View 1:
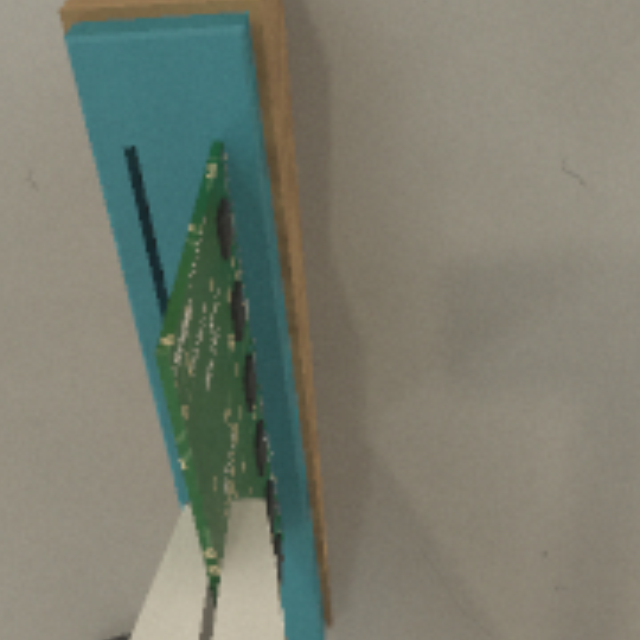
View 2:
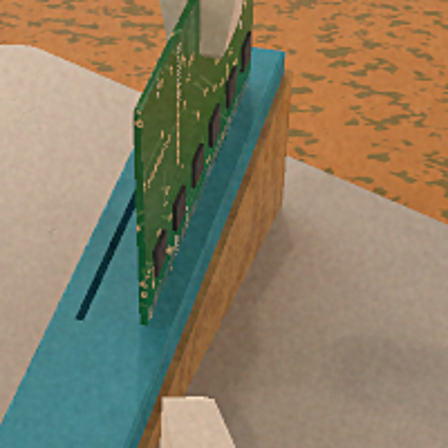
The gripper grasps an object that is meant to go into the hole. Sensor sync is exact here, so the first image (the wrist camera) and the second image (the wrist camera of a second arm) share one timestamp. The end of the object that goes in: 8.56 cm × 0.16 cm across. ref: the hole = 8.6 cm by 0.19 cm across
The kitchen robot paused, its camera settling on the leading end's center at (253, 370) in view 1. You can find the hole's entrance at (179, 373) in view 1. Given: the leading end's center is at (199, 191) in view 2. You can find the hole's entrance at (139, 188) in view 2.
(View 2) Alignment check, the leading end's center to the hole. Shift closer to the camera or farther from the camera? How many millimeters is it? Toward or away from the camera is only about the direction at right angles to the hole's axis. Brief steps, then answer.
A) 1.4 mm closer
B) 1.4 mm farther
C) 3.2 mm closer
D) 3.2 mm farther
View 2: leading end at (199, 191), hole at (139, 188)
View 1: leading end at (253, 370), hole at (179, 373)
Let g be the gap along the axis, d the offset away from view 2's camera, and s the offset to the right in view 2
s ≈ 13.5 mm
In view 2 it looks -1.3 mm out along the axis: 0.75 g + 0.66 d - 0.02 s = -1.3
In view 1 it looks -3.6 mm out along the axis: 0.61 g - 0.63 d - 0.48 s = -3.6
Solving: g = 1.4 mm, d = -3.2 mm
=> D
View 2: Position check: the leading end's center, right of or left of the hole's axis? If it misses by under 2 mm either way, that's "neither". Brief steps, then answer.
Leading end at (199, 191), hole at (139, 188)
Gap along the axis ≈ 1.3 mm
Pushed straight in, it lands at (199, 195)
Its miss has a component of 59.6 px right
Scale that way ≈ 4.43 px/mm
Offset = 59.6 / 4.43 = 13.5 mm
=> right
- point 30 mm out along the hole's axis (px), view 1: (153, 487)
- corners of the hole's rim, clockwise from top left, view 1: (125, 157), (138, 157), (219, 532), (209, 532)
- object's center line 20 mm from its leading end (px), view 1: (244, 442)
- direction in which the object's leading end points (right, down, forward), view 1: [-0.01, -0.64, 0.77]
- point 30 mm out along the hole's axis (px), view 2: (136, 82)
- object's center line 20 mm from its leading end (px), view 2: (200, 121)
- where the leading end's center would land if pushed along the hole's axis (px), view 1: (254, 365)
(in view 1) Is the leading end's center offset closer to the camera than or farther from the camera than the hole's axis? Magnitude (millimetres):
4.8 mm closer
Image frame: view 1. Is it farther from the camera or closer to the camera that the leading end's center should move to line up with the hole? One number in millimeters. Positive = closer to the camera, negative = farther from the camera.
-4.8
